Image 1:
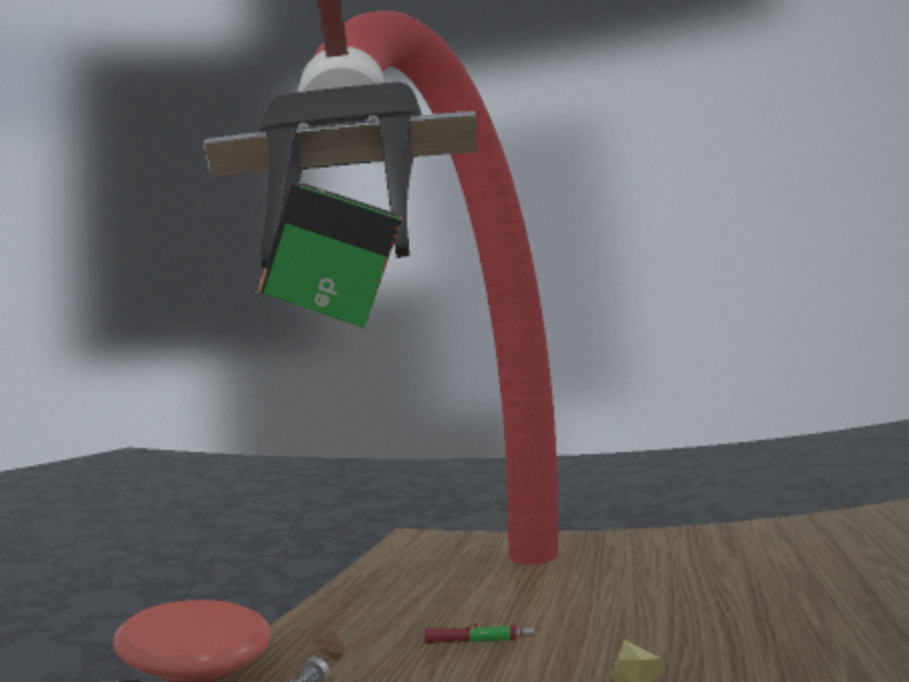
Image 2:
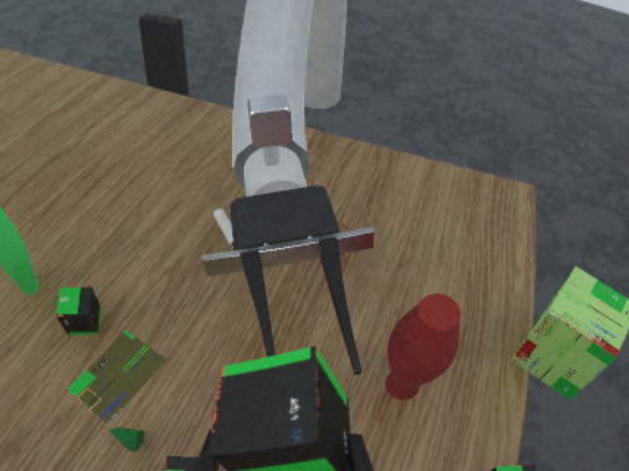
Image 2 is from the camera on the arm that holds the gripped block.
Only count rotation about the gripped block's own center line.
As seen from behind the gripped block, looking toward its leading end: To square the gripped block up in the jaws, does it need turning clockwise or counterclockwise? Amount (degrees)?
Clockwise, 23.7°
